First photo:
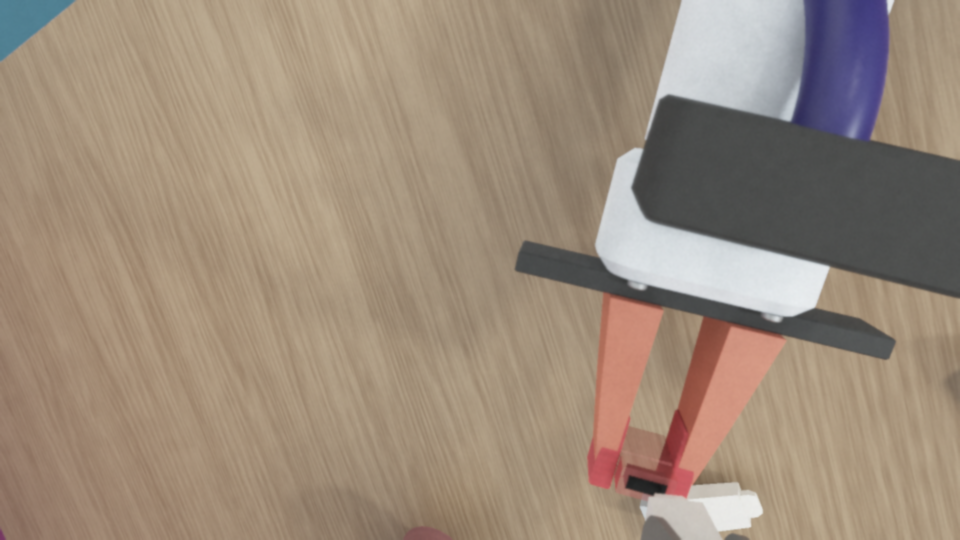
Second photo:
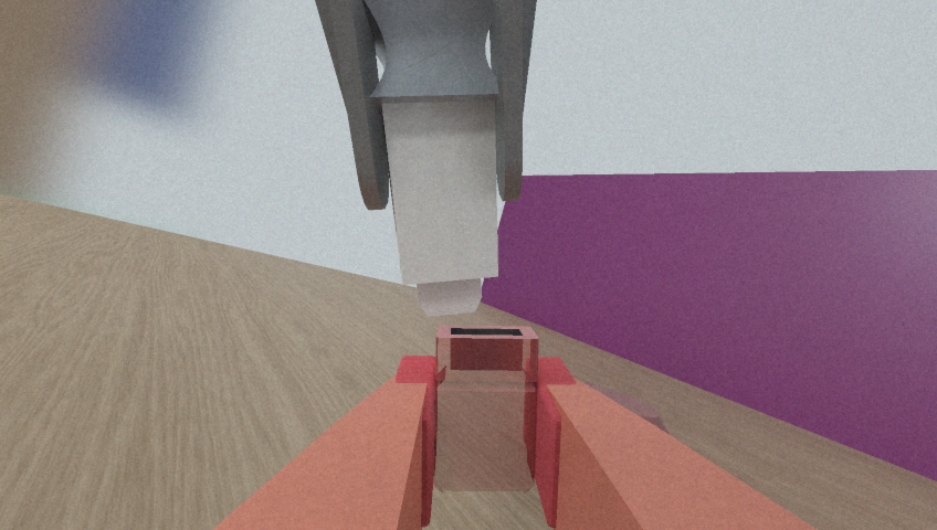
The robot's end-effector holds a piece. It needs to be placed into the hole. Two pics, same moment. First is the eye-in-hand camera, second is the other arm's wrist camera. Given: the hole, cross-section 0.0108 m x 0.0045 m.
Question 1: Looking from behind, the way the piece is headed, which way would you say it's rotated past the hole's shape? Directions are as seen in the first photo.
Counterclockwise.
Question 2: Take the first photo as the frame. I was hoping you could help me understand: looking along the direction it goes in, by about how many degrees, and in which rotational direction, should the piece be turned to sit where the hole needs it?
8° clockwise
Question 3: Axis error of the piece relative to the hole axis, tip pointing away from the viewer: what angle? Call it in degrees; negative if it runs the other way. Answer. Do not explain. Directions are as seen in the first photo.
-2
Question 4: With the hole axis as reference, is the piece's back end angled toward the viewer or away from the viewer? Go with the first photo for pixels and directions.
Away
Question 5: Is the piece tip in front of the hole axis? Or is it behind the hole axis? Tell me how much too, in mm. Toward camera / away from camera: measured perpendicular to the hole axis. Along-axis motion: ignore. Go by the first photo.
2.2 mm behind
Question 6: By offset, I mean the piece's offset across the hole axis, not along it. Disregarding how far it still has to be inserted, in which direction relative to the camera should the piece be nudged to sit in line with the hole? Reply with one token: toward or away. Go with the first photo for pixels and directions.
toward
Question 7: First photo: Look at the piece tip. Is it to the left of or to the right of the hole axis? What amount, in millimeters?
5.0 mm right
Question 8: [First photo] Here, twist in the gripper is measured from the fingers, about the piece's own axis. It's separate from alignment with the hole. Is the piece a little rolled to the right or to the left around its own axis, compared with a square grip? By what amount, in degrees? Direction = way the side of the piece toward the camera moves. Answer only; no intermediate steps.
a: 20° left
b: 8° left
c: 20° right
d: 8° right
b
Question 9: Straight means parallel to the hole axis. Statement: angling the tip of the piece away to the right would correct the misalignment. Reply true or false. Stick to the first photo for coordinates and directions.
true
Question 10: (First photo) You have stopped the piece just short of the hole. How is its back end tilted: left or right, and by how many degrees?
Right, 5°
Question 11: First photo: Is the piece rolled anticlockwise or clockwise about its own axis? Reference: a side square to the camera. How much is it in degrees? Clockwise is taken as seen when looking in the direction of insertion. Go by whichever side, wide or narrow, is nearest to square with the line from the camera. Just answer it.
25° clockwise
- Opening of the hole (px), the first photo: x=646, y=486
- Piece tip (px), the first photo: x=668, y=498
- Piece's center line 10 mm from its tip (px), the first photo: x=678, y=525
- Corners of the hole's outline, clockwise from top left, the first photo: x=629, y=474, x=668, y=485, x=663, y=499, x=624, y=488
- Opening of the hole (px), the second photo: x=486, y=331
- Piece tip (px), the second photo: x=450, y=313
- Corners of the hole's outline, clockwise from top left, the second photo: x=450, y=328, x=519, y=329, x=523, y=335, x=450, y=334
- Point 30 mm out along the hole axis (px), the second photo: x=490, y=133
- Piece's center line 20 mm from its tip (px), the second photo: x=440, y=180
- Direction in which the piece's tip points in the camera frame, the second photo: [0.07, 0.99, 0.09]
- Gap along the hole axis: 2.9 mm
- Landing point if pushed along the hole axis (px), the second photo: x=450, y=331
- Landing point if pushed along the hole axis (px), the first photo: x=666, y=491
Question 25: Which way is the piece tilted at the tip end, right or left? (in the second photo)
Right
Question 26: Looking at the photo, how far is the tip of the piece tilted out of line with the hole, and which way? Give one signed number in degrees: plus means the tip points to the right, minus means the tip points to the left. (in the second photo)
5°
